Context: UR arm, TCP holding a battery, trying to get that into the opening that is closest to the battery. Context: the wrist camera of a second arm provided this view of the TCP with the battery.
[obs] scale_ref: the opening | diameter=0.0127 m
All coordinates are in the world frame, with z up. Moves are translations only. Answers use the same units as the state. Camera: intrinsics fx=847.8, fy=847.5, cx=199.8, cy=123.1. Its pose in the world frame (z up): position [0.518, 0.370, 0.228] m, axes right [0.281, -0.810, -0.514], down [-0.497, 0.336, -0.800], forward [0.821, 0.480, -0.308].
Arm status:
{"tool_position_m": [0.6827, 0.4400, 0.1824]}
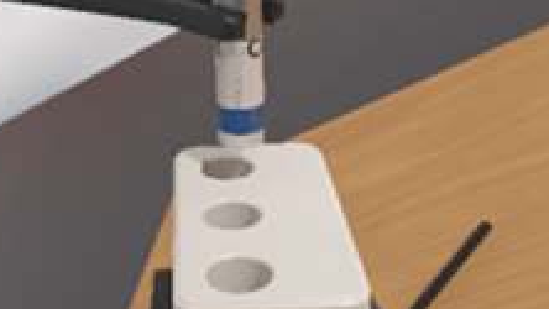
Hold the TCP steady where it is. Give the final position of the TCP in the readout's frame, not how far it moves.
[0.6827, 0.4400, 0.1824]
